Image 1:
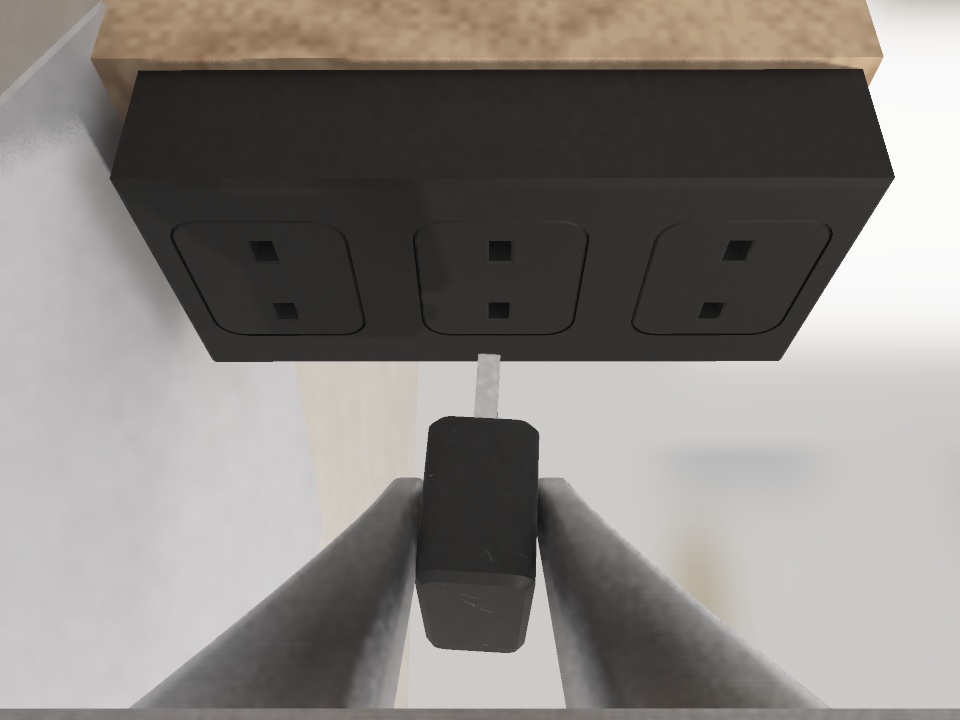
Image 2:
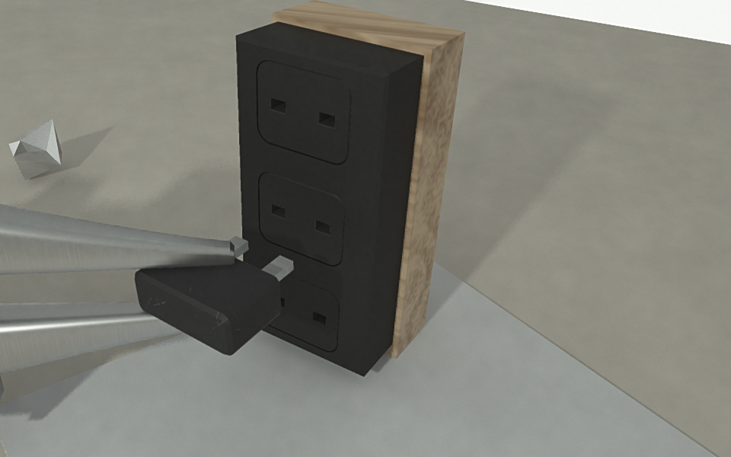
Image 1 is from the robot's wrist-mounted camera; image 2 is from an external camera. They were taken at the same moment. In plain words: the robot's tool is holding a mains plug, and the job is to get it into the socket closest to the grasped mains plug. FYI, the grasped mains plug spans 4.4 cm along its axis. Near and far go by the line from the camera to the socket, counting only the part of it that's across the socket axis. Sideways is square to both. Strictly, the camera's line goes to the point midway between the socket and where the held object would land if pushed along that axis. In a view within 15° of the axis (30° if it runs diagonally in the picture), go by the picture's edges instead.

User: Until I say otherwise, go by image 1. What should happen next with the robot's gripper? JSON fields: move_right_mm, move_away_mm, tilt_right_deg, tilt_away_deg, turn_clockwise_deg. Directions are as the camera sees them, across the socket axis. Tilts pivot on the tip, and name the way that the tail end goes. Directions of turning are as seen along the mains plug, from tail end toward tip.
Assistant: {"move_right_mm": 2.4, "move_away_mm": -0.7, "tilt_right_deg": 3, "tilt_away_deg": 3, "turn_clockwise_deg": 0}
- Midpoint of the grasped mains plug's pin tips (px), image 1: [488, 390]
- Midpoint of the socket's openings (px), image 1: [499, 283]
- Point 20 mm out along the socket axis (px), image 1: [500, 369]
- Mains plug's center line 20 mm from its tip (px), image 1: [482, 486]
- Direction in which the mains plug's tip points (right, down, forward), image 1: [0.06, -0.85, 0.52]
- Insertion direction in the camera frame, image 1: [0.00, -0.88, 0.48]
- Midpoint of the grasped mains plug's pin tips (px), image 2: [264, 251]
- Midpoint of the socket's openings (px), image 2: [299, 219]
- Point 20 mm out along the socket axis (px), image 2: [270, 240]
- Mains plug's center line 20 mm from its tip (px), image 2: [229, 278]
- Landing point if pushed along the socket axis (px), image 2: [301, 225]
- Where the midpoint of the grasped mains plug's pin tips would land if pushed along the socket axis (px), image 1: [488, 285]

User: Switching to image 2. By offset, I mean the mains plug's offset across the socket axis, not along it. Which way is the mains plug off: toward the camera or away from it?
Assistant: Away from the camera, 1.3 mm.

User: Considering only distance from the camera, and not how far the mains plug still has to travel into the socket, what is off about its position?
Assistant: It is too far from the camera
